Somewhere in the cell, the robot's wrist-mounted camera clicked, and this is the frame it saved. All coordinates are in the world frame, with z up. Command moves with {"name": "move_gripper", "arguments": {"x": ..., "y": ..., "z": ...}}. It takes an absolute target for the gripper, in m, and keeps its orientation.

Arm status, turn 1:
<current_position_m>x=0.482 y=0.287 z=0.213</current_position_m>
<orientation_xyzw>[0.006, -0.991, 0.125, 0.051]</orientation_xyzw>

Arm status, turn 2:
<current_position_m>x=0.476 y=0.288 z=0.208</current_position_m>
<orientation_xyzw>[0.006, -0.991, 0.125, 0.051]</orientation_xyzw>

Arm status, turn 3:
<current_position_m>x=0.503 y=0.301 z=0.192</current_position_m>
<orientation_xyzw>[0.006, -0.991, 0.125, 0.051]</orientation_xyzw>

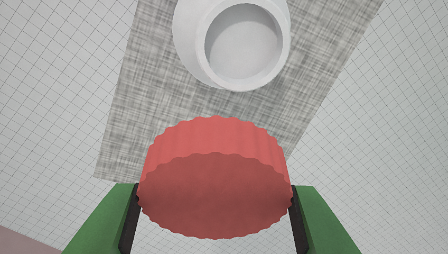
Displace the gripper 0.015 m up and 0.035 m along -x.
{"name": "move_gripper", "arguments": {"x": 0.468, "y": 0.301, "z": 0.207}}
